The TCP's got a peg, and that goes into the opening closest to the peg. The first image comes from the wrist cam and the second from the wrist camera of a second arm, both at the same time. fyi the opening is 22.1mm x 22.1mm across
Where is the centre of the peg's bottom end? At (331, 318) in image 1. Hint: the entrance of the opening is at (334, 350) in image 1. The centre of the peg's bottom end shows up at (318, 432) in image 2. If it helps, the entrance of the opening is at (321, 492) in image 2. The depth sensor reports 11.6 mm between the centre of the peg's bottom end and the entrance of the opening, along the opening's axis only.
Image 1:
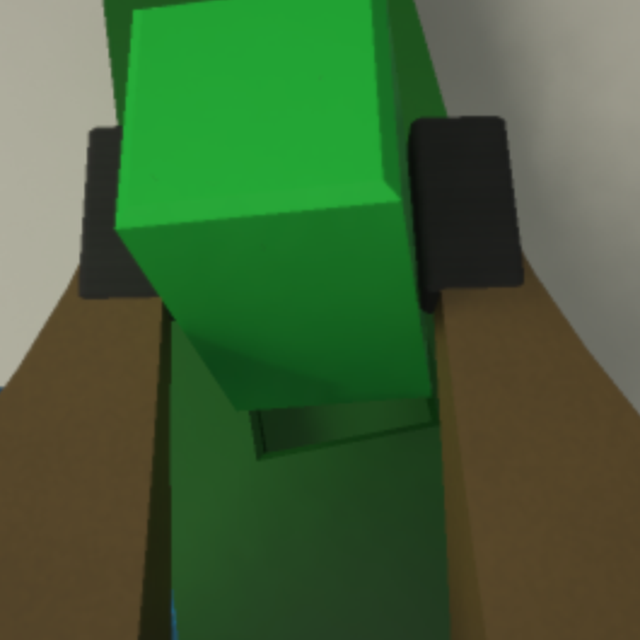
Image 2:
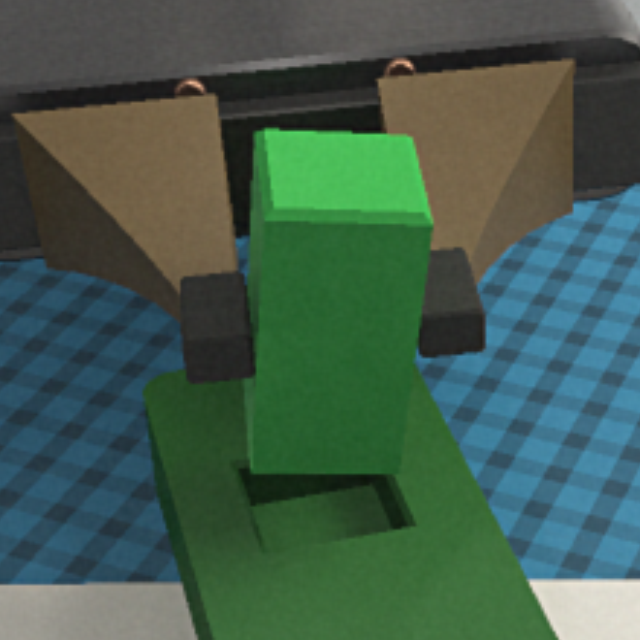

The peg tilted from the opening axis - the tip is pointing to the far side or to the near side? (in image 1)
near side

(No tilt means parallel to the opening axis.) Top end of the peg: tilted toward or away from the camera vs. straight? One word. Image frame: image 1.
away

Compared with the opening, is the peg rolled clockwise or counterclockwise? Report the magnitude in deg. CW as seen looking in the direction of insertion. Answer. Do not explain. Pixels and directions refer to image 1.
clockwise, 9°

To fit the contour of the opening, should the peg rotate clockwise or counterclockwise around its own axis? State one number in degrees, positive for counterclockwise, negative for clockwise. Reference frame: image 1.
+9

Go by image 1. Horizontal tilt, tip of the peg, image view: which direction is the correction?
Left

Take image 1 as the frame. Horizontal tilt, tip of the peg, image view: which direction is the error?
Right
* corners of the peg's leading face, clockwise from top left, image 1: (250, 253), (408, 238), (420, 391), (249, 403)
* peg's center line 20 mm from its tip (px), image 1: (303, 237)
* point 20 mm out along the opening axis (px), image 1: (329, 291)
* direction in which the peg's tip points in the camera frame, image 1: [0.16, 0.48, 0.86]
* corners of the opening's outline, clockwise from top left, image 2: (237, 463), (371, 440), (409, 523), (267, 549)
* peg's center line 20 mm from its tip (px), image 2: (328, 323)
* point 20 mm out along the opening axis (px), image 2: (315, 386)
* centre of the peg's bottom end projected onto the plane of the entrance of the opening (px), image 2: (322, 492)
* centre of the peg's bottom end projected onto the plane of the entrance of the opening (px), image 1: (333, 350)
